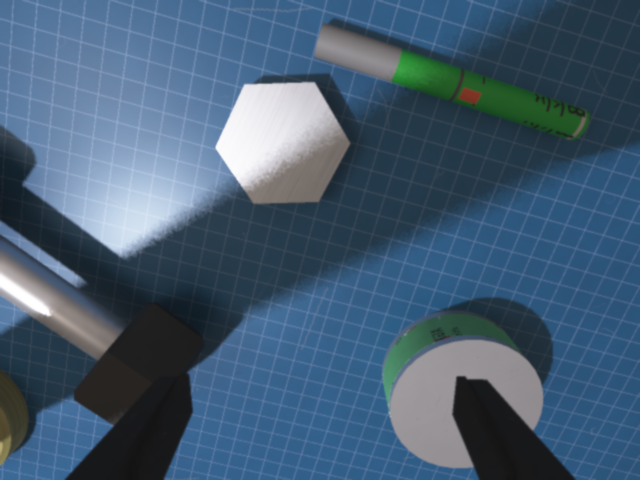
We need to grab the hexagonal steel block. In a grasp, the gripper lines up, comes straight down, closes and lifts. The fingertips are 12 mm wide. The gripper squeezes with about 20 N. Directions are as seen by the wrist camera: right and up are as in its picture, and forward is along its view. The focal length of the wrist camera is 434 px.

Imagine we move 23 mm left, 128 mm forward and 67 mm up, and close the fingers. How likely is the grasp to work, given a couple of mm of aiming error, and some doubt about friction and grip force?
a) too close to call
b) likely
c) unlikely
a

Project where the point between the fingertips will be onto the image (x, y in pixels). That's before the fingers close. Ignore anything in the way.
(278, 189)

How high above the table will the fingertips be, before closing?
5 mm

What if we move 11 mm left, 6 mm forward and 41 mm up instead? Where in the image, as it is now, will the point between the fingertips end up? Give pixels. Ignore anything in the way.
(282, 232)

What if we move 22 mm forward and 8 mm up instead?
(321, 341)
